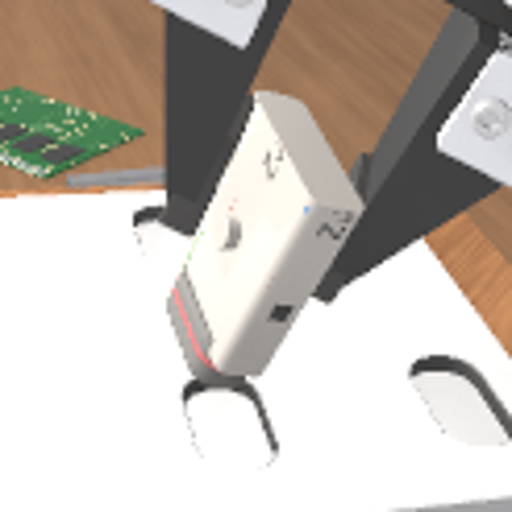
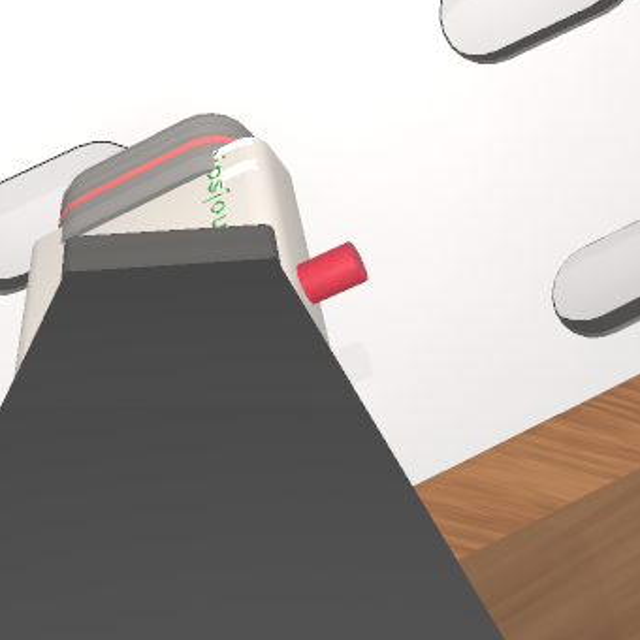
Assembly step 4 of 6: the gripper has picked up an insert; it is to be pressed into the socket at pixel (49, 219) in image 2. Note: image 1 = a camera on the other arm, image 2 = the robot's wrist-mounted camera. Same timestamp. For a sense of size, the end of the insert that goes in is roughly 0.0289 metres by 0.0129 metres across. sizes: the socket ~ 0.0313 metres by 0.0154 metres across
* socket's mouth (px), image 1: (228, 420)
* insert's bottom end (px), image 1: (203, 341)
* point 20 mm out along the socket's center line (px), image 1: (233, 337)
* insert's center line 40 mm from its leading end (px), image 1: (285, 188)
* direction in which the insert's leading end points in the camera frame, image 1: [-0.40, 0.65, 0.65]
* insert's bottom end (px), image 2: (159, 172)
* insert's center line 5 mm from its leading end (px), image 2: (159, 200)
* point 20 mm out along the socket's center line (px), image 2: (34, 293)
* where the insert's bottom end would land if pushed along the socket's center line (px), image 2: (156, 153)
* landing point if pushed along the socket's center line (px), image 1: (202, 369)
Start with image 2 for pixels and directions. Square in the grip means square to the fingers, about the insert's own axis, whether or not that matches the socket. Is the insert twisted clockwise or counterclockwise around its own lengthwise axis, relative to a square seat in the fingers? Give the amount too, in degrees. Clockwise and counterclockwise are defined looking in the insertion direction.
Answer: counterclockwise, 30°
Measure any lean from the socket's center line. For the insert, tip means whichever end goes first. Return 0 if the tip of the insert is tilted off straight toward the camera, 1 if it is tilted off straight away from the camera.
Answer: 0
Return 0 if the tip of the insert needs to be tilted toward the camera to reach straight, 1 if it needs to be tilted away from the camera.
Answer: 1
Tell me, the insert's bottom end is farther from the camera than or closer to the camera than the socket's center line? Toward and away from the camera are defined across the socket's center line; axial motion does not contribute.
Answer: closer
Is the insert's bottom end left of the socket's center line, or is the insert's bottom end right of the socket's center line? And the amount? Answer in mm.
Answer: right, 14.9 mm
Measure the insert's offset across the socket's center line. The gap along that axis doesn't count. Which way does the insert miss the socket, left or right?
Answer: right
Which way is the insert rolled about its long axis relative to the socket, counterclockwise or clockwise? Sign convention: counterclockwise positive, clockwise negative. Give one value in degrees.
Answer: 8
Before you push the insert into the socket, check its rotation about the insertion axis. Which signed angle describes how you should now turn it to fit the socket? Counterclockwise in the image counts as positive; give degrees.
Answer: -8°
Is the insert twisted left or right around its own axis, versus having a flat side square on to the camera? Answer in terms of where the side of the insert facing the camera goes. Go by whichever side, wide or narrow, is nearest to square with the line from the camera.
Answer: left
